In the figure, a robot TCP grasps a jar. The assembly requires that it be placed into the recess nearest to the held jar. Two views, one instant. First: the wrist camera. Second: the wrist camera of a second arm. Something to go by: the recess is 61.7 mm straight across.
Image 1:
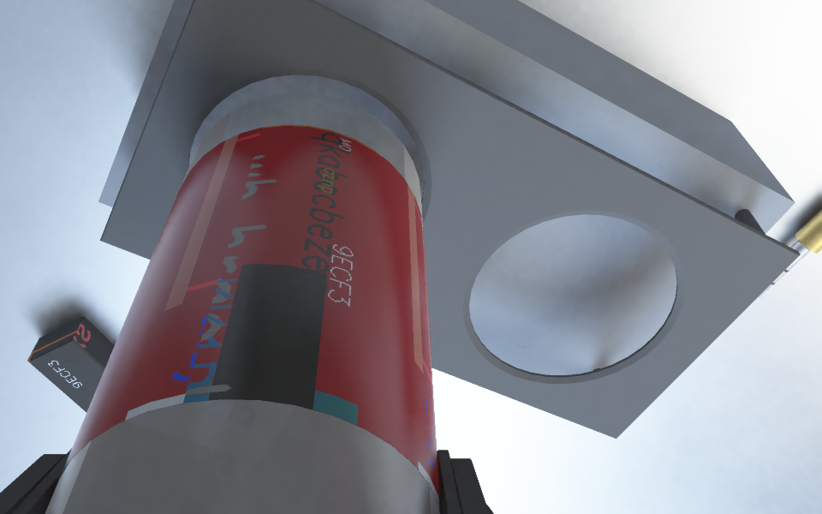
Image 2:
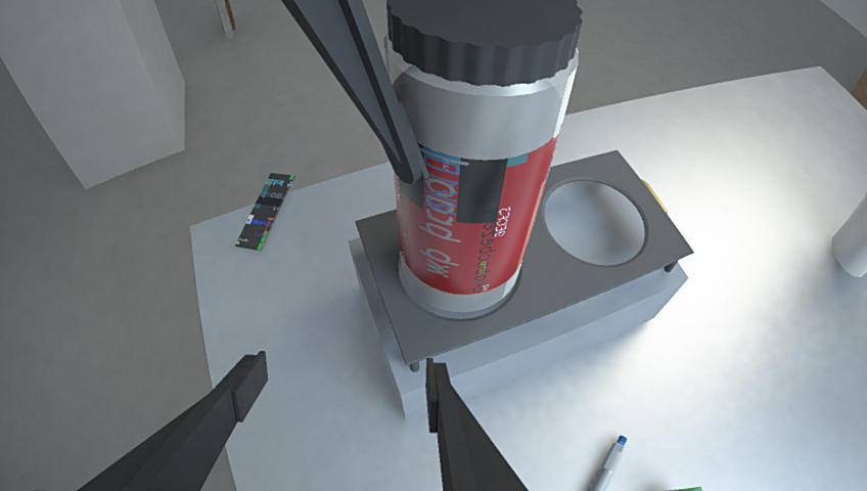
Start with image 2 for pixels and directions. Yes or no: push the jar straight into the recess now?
Yes. It's lined up and straight, so push it straight in.
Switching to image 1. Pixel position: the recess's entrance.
(307, 187)
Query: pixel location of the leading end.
(306, 195)
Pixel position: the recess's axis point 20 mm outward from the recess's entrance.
(300, 229)
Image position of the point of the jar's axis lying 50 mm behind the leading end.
(286, 319)
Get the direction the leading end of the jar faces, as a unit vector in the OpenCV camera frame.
[-0.03, -0.58, 0.81]
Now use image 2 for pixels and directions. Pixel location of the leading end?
(460, 261)
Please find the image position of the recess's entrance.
(458, 263)
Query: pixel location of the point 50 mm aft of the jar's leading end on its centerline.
(467, 196)
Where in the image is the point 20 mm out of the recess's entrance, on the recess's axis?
(460, 240)
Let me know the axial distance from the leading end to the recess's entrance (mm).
2.9 mm
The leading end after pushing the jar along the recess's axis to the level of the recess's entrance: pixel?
(459, 264)
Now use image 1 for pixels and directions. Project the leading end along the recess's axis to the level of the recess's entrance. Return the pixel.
(307, 189)
